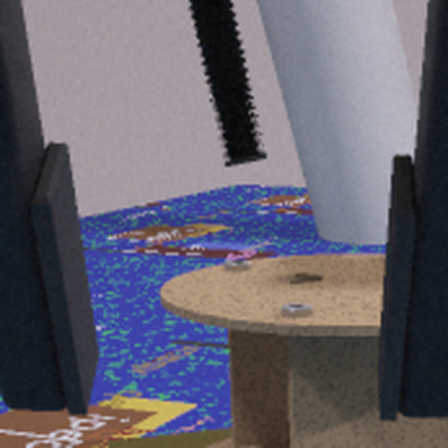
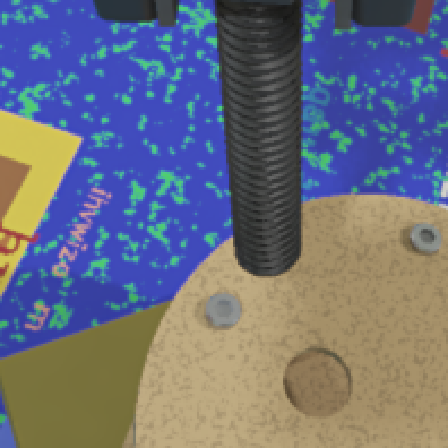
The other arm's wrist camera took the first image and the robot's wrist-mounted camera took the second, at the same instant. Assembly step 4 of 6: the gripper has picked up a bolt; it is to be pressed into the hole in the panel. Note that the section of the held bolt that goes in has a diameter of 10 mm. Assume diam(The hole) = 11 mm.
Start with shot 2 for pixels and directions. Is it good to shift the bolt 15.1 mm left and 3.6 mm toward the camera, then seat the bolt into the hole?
No. That move goes the wrong way. Swing the bolt's upper end 13° right, pivoting on its bottom. Move the bolt 15.1 mm right and 3.6 mm toward the camera. Then slide it straight in.
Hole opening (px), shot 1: [298, 278]
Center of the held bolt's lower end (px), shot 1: [246, 162]
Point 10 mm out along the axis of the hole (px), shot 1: [297, 231]
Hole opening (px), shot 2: [318, 381]
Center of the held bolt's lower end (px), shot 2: [268, 248]
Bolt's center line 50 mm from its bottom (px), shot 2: [258, 7]
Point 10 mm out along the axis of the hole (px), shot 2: [332, 355]
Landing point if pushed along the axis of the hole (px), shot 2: [240, 319]
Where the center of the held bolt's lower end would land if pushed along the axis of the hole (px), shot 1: [249, 270]
